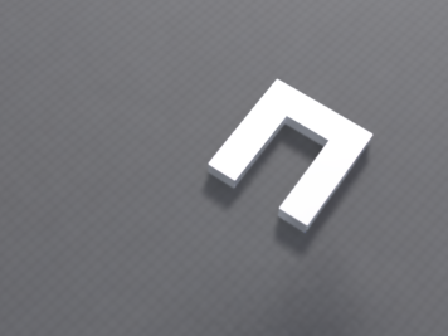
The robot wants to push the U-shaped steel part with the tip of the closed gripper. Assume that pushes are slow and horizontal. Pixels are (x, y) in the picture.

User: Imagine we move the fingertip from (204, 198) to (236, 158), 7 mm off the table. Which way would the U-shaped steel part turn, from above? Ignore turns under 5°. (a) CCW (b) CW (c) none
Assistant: b
